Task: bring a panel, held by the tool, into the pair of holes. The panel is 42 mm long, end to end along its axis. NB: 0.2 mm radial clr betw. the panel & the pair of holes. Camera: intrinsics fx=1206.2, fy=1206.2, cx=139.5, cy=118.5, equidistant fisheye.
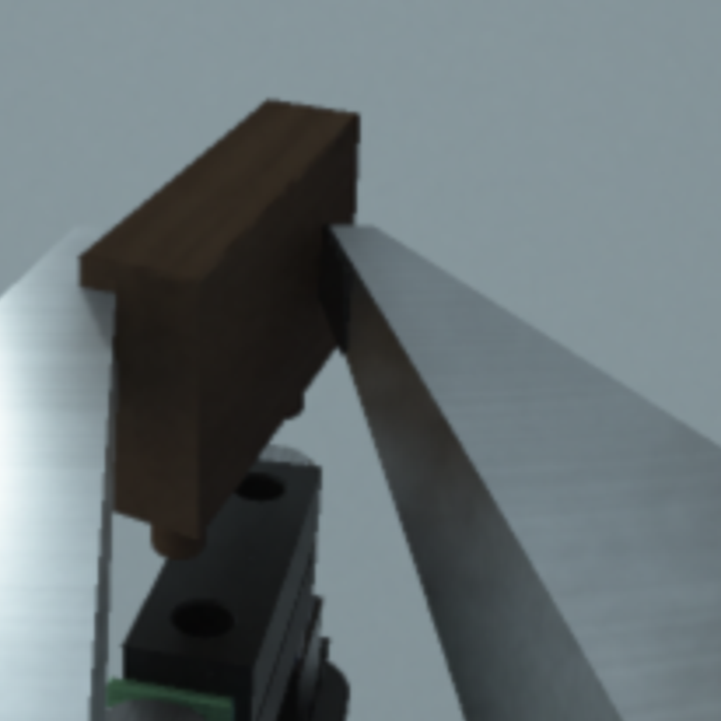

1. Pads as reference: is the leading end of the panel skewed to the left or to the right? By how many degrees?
right, 2 degrees
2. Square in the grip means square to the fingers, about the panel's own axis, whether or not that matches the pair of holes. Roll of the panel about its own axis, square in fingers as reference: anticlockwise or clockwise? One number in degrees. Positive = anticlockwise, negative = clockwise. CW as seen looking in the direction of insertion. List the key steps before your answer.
Across its leading end, its midline runs from (211, 467) to (255, 479)
Square in the fingers, that would run from (209, 474) to (257, 472)
So it's rolled about 28° clockwise
So: -28
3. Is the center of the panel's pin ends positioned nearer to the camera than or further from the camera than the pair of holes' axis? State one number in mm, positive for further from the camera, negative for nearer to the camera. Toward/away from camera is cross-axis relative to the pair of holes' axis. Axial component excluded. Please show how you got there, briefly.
Leading end at (233, 473), pair of holes at (234, 546)
Gap along the axis ≈ 7.5 mm
Pushed straight in, it lands at (232, 522)
Its miss has a component of 24.5 px further from the camera
Scale that way ≈ 4.2 px/mm
Offset = 24.5 / 4.2 = 5.8 mm
So: 5.8
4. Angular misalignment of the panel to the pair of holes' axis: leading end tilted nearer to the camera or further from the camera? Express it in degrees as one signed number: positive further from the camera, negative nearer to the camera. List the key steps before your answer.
If it were straight, the panel would be seen about 60° from end-on
It's seen about 51° from end-on
Its back end leans 60 - 51 = 9° nearer to the camera, so its leading end points further from the camera
So: 9
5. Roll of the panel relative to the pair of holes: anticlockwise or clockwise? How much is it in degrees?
clockwise, 12 degrees
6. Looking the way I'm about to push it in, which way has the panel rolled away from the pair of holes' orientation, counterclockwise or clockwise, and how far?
Clockwise, 12°.
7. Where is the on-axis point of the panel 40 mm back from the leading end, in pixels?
(237, 190)
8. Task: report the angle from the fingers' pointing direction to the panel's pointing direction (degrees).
81 degrees
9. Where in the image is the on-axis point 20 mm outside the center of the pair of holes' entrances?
(239, 407)
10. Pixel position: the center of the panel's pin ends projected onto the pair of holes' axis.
(236, 497)
